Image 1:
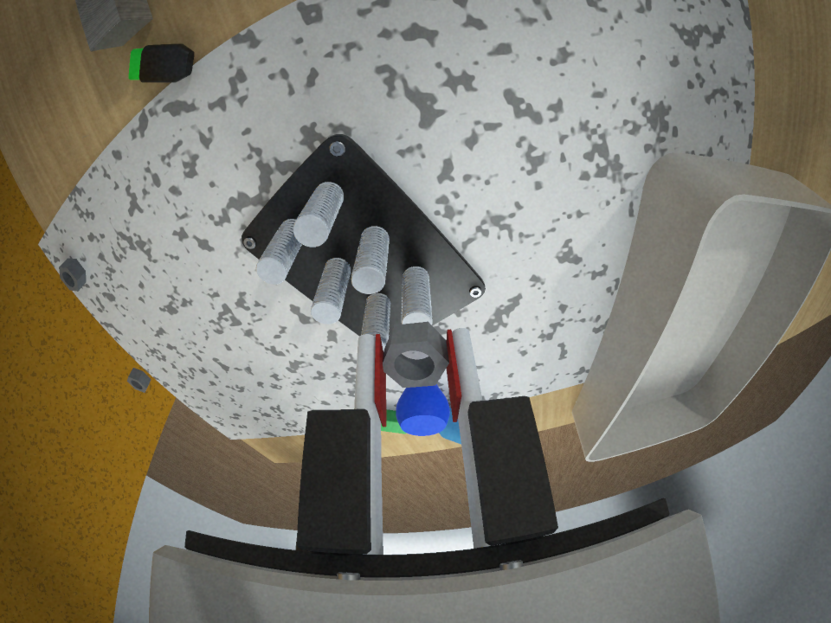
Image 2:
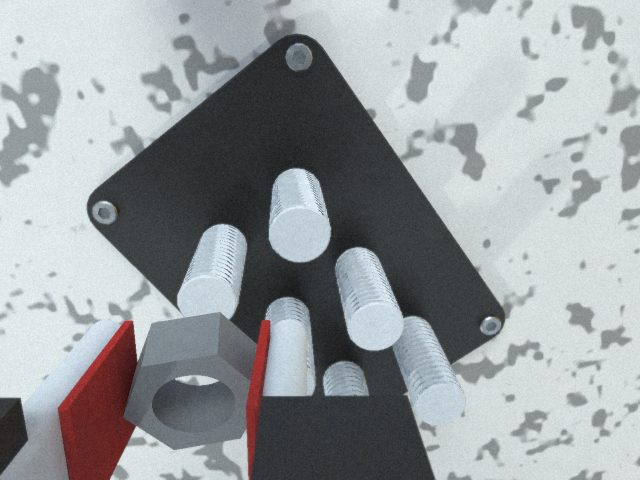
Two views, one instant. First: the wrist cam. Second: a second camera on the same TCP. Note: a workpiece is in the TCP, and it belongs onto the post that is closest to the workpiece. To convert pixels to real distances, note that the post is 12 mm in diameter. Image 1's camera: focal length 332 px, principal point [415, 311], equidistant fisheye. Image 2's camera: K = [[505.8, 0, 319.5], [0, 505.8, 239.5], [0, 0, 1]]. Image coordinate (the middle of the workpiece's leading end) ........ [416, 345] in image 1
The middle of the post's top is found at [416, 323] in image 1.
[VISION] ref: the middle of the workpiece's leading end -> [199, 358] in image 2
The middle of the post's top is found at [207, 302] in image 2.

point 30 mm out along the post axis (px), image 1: [418, 389]
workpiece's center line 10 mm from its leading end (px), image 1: [414, 365]
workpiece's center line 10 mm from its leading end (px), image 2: [194, 404]
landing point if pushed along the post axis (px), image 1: [415, 317]
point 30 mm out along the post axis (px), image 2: [178, 405]
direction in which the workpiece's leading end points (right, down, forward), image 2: [-0.13, -0.51, 0.85]
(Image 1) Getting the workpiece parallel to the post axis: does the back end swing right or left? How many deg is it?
right, 4.0 deg
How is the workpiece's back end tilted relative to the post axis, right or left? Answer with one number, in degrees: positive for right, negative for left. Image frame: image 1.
-4.0
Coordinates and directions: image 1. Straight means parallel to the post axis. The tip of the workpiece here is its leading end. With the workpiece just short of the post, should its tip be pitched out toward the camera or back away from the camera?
Out toward the camera
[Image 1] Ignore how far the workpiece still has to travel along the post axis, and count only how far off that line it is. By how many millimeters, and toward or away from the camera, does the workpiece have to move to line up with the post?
3 mm away from the camera.
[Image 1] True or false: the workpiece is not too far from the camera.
True
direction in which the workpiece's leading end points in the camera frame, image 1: [0.06, -0.56, 0.83]
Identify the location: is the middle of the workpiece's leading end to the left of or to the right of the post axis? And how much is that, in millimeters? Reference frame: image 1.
0 mm
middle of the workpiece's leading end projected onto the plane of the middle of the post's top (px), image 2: [210, 317]
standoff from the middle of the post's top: 14 mm
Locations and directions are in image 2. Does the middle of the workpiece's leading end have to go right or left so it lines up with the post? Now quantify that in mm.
left, 1 mm
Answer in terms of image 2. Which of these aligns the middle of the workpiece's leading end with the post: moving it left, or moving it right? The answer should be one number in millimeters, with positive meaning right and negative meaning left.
-1
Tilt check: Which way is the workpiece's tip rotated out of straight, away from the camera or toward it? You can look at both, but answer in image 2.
The tip is rotated 7.2° toward the camera.
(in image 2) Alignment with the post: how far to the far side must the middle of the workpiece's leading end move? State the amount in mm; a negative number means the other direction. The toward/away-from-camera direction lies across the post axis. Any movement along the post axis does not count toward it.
-3
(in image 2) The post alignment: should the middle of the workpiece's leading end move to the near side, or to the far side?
near side
